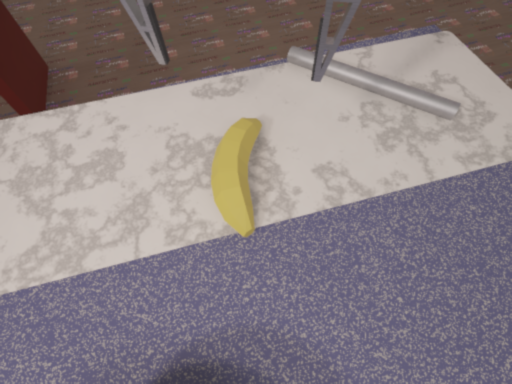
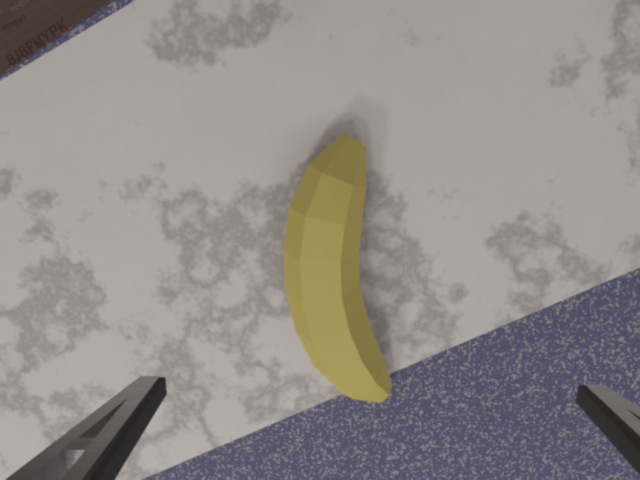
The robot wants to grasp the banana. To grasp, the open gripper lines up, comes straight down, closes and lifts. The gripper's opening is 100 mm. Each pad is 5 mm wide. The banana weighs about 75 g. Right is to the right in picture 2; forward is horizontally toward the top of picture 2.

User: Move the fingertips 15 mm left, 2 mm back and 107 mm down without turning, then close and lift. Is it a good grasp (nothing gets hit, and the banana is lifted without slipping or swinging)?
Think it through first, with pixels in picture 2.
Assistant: Open fingertips: (214, 262) and (424, 265)
Their height above the table: 7 mm
Way in: clear.
The fingers overlap it by 23 mm from their tips.
Width at the pads: 34 mm
Once gripped, the pads press on it head-on.
Weight: about 75 g
Center of mass: (333, 285), 10 mm horizontally from the middle of where it's gripped
The pads can hold that.
Answer: Yes.

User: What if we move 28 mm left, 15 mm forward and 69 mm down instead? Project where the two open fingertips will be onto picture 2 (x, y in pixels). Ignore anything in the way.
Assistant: (154, 249) and (412, 253)

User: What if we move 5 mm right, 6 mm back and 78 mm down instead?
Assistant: (245, 294) and (486, 297)
